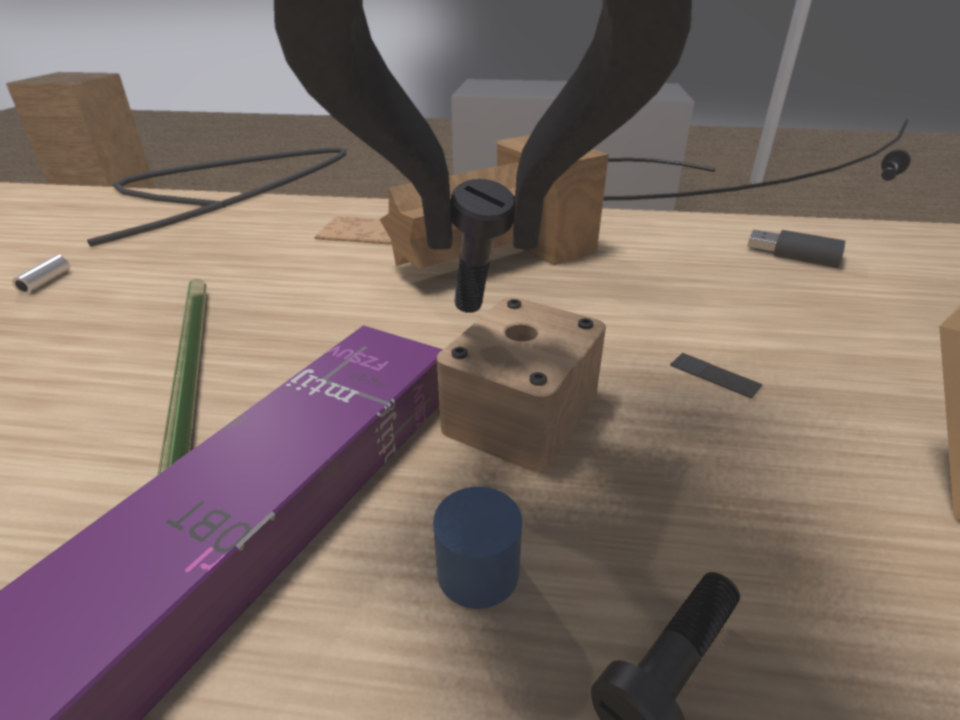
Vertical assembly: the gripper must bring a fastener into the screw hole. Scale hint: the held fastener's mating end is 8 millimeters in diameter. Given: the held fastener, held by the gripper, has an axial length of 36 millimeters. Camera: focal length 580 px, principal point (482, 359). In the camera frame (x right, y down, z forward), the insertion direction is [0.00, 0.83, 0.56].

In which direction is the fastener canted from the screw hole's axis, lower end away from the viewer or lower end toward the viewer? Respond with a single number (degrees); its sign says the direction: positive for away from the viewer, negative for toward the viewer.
17

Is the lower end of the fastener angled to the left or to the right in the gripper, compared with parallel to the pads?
left

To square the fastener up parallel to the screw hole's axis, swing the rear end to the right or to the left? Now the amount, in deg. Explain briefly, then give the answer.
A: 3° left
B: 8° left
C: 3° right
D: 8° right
Lower end at (468, 303)
30 mm back along its center line: (481, 215)
If it were straight, that would be at (466, 196)
The difference has a component of 16.6 px to the right
At about 4.13 px/mm, that's 16.6 / 4.13 = 4.0 mm
Its rear end leans asin(4.0 / 30) = 8° that way, so its lower end points to the left
Answer: B

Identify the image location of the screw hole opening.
(521, 331)

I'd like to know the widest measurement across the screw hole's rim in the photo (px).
33 px

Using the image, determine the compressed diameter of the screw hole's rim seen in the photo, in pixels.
17 px

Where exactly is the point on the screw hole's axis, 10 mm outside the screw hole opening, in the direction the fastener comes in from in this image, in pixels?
(522, 300)

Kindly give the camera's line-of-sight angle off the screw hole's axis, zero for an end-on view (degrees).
59°

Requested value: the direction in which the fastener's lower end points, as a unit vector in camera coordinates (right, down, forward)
[-0.13, 0.62, 0.78]

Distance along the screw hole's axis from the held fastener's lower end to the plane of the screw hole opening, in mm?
8.5 mm

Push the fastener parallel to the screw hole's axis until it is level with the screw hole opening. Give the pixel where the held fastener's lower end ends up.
(468, 329)

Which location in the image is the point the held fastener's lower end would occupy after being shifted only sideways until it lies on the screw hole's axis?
(522, 305)
